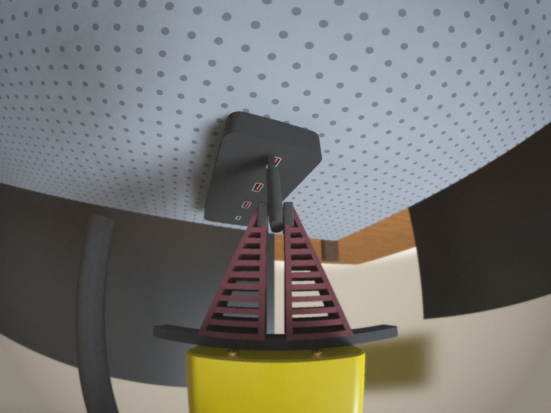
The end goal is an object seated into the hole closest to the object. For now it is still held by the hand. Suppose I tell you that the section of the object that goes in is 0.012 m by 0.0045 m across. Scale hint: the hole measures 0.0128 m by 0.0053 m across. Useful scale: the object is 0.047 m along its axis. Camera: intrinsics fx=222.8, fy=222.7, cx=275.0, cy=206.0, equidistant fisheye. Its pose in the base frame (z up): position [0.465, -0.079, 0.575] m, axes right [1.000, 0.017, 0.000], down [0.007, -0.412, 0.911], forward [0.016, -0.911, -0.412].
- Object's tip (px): (271,162)
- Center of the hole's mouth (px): (273,163)
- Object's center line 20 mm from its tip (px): (273,186)
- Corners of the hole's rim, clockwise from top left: (273,156), (280,158), (273,168), (266,167)
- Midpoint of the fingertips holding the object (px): (275,207)
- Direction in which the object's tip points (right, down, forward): [-0.07, -0.83, 0.55]
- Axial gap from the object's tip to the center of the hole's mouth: 2.3 mm
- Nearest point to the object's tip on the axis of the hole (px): (273,165)
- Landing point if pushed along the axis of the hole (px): (271,159)

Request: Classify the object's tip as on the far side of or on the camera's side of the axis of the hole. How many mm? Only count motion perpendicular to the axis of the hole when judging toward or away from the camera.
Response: 4.4 mm to the camera's side

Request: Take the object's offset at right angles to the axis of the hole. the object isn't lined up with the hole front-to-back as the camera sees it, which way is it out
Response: forward, toward the camera

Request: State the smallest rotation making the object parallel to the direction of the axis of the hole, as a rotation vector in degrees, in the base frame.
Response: [9, -4, 0]

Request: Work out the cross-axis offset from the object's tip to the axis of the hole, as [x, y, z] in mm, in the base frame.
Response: [1.5, -4.4, 0.0]

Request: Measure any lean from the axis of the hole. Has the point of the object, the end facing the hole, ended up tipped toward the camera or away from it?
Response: Away from it

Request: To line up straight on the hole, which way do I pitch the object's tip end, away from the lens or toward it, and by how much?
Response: Toward the lens, 9.3°

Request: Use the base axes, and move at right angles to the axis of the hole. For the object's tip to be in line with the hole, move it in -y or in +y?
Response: -y

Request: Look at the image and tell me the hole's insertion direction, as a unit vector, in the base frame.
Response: [0.00, 0.00, -1.00]

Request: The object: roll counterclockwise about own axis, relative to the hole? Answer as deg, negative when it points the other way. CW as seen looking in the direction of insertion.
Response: 21.2

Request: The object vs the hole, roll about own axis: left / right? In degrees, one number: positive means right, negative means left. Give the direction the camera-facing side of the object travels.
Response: -21.2

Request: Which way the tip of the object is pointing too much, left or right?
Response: It points too much to the left.

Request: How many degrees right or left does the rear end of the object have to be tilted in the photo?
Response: 4.1° left.

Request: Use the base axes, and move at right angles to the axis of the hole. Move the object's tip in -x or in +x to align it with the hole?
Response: +x
